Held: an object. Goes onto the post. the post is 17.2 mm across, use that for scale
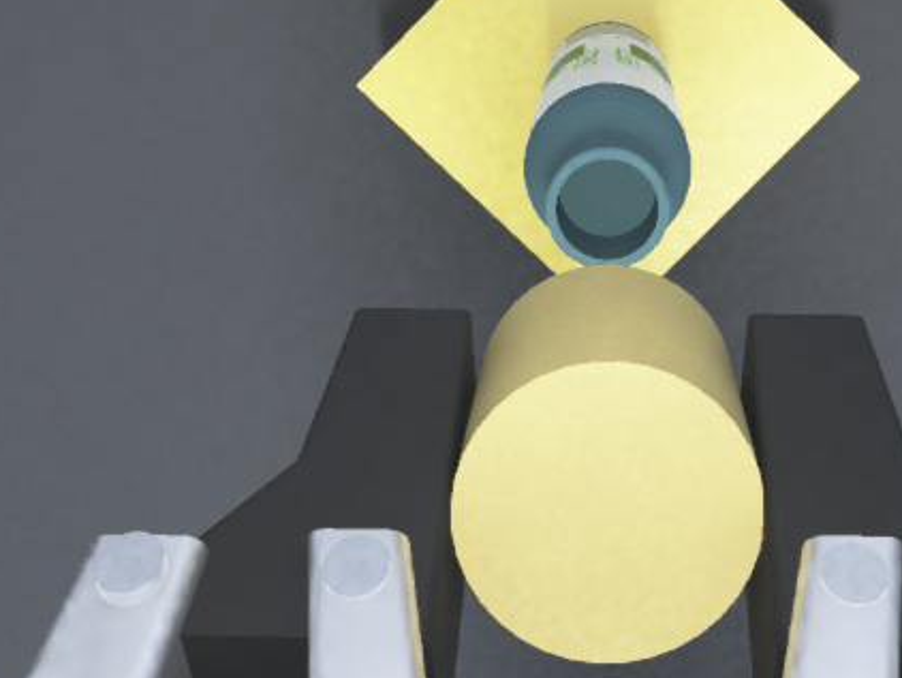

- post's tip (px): [607, 209]
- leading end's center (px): [606, 386]
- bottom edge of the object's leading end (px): [606, 508]
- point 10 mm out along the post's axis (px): [607, 228]
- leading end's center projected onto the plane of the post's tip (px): [607, 209]
